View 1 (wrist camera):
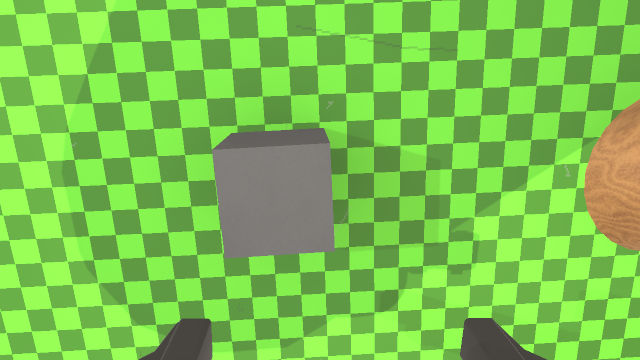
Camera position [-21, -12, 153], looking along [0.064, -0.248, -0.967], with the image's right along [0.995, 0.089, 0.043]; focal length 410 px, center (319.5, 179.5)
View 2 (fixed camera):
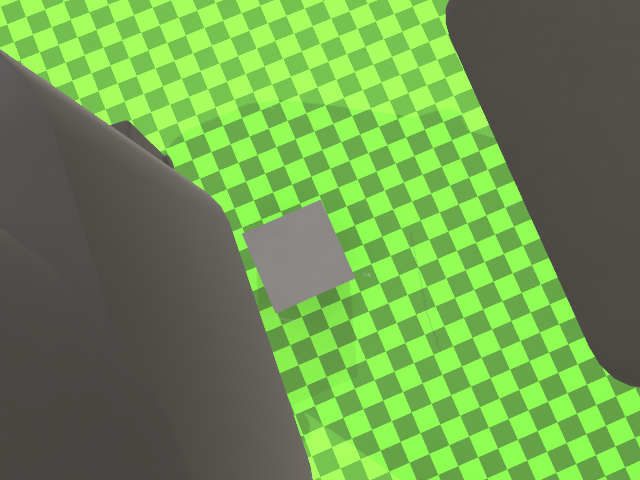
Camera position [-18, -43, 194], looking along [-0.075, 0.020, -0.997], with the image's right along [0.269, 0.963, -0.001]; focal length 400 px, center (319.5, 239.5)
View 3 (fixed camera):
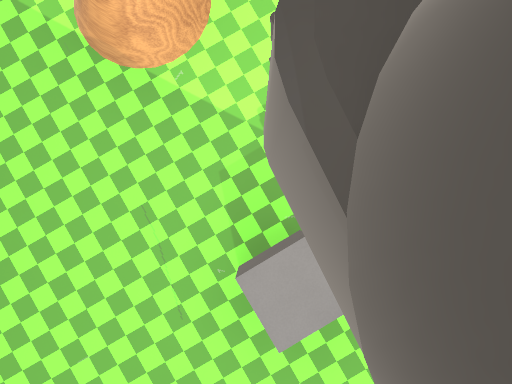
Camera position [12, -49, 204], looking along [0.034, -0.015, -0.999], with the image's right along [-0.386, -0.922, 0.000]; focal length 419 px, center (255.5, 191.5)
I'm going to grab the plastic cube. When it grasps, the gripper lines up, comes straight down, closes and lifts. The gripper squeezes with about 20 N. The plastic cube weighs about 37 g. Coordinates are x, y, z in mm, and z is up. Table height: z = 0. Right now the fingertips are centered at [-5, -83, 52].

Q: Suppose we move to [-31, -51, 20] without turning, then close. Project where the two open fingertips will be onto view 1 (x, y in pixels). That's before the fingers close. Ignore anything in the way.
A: [155, 188] and [368, 191]

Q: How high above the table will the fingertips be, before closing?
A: 20 mm

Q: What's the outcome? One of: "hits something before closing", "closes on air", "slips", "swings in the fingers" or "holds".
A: holds
